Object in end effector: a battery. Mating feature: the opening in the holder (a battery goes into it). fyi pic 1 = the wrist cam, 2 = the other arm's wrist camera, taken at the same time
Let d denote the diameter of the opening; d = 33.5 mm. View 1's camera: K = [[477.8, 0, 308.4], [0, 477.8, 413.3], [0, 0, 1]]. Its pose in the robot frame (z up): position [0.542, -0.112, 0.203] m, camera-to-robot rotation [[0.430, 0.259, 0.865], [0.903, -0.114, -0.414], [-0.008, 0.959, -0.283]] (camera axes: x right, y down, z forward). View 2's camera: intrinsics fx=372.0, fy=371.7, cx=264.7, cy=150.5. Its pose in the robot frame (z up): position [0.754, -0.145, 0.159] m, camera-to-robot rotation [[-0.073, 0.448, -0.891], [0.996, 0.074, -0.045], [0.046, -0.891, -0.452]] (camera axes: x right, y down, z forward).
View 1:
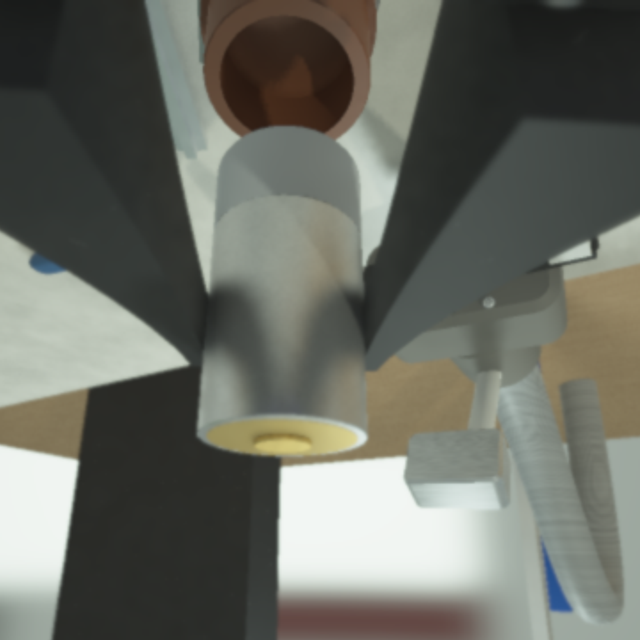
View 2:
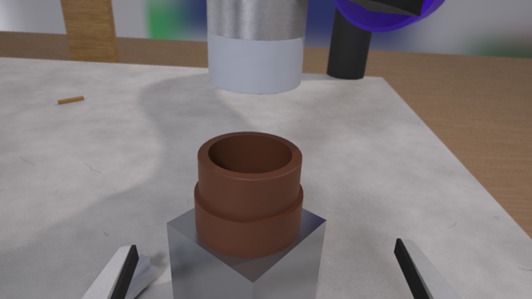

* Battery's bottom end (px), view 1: (289, 185)
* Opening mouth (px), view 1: (287, 87)
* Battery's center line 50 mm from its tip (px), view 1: (284, 387)
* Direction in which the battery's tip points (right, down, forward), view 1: [0.01, -0.96, 0.28]
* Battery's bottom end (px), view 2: (254, 80)
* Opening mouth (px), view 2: (250, 152)
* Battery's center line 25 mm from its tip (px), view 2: (257, 6)
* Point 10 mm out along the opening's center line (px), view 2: (251, 129)
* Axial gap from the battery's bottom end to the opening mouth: 29.6 mm
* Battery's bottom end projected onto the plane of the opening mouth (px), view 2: (252, 153)
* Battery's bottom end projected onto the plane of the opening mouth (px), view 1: (291, 88)
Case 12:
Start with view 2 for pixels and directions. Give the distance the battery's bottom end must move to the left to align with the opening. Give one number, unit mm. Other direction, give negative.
0.8
